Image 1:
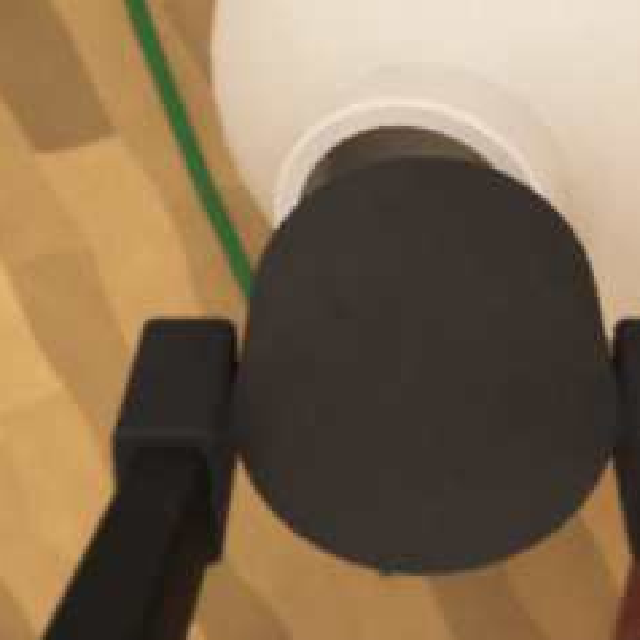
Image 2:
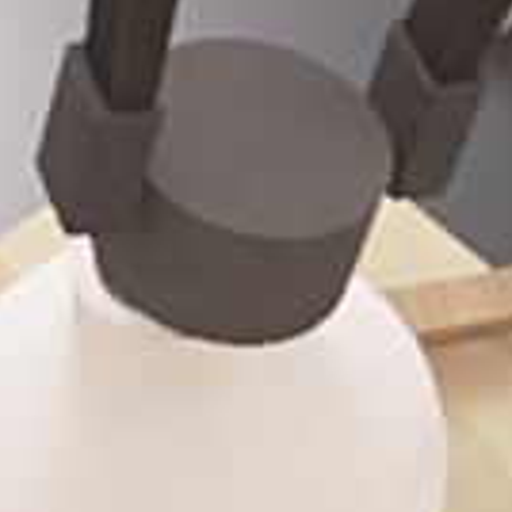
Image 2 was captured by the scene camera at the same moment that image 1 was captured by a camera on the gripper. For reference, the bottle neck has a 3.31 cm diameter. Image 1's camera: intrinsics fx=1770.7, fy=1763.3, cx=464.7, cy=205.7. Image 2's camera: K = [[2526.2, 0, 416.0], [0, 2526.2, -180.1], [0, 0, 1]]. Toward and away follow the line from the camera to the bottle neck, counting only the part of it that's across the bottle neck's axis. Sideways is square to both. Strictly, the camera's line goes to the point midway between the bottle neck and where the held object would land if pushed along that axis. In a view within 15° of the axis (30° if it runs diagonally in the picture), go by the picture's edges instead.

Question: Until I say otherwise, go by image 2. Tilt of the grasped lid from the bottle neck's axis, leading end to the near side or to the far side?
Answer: near side
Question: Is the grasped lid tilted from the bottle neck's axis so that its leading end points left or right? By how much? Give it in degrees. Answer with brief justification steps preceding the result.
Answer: Leading end at (220, 243)
20 mm back along its center line: (254, 143)
If it were straight, that would be at (221, 151)
The difference has a component of 33.5 px right
At about 7.31 px/mm, that's 33.5 / 7.31 = 4.6 mm
Its tail end leans asin(4.6 / 20) = 13° that way, so its leading end points left
Final answer: left, 13 degrees
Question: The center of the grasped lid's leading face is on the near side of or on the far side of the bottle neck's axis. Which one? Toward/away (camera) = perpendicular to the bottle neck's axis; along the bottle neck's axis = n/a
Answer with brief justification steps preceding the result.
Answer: Image 2: leading end at (220, 243), bottle neck at (185, 249)
Image 1: leading end at (424, 313), bottle neck at (411, 235)
Let g be the gap along the axis, d the offset away from image 2's camera, and s the offset to the right in image 2
s ≈ 5.1 mm
In image 2 it looks 0.7 mm out along the axis: 0.62 g + 0.78 d - 0.01 s = 0.7
In image 1 it looks 6.9 mm out along the axis: 0.5 g - 0.86 d - 0.11 s = 6.9
Solving: g = 7.0 mm, d = -4.6 mm
Final answer: near side
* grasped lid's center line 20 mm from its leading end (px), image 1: (425, 408)
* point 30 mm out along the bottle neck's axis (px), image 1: (336, 367)
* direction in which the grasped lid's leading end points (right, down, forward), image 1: [-0.03, -0.42, 0.91]
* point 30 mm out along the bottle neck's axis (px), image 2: (183, 111)
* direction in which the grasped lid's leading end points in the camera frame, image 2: [-0.28, 0.78, 0.56]
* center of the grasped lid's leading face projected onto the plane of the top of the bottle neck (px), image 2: (220, 274)
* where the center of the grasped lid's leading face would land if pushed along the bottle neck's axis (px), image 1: (438, 284)
